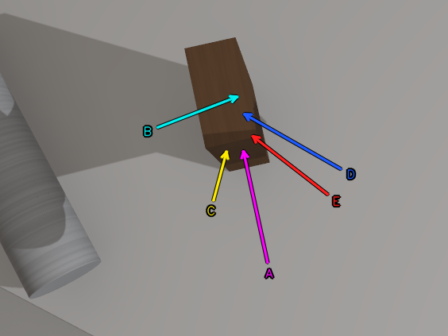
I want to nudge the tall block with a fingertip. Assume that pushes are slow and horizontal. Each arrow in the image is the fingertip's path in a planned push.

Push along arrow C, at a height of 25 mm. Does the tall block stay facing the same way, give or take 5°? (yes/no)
yes
